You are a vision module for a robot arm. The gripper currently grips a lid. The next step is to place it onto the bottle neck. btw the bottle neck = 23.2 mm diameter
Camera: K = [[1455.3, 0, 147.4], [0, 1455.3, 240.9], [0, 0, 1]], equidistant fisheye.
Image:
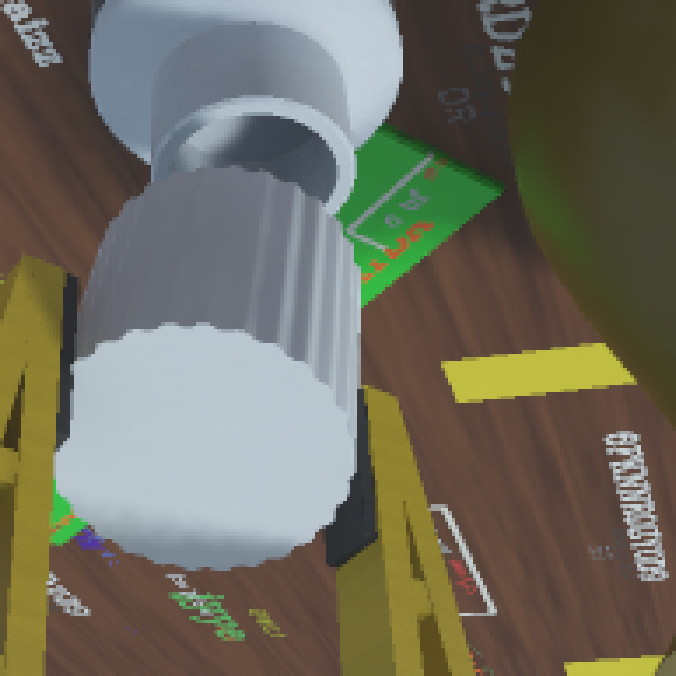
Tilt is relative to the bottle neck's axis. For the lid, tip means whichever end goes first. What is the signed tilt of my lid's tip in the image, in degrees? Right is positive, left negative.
6.3°
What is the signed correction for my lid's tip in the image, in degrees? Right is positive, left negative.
-6.3°
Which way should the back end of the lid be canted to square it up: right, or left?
It should be canted right.
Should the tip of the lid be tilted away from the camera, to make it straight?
No
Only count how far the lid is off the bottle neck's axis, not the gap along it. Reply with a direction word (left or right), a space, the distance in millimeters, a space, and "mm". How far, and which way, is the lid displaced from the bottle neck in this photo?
left 3.5 mm
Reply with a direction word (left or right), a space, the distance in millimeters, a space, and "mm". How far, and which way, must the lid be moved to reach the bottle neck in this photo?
right 3.5 mm
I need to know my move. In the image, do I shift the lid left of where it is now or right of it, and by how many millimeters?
Right of it, 3.5 mm
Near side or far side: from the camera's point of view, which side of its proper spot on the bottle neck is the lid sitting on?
Far side
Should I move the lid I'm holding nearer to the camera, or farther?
I should move it nearer.
